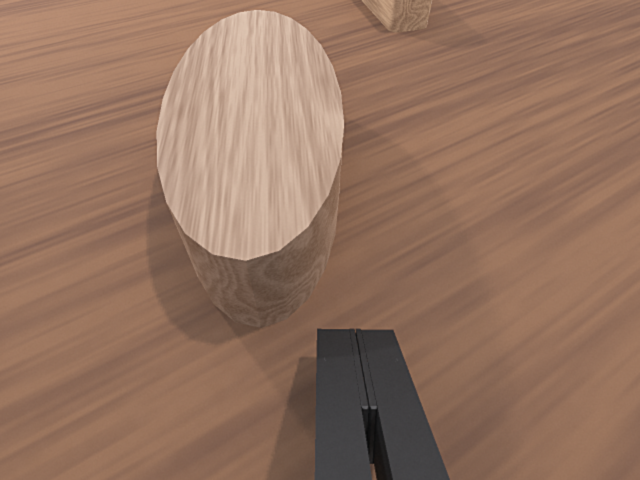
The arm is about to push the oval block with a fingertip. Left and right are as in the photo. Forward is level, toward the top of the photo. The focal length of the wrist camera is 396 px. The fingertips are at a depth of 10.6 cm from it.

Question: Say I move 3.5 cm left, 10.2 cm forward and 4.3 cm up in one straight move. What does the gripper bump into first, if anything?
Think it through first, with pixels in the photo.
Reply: Path of the gripper's tip: [354, 350] to [245, 14]
Height above the table: 0.8 cm to 5.1 cm
After 1.8 cm, a finger hits the oval block at [298, 266].
Answer: The oval block

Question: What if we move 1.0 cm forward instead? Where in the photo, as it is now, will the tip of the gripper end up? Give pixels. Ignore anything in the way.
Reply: [352, 315]
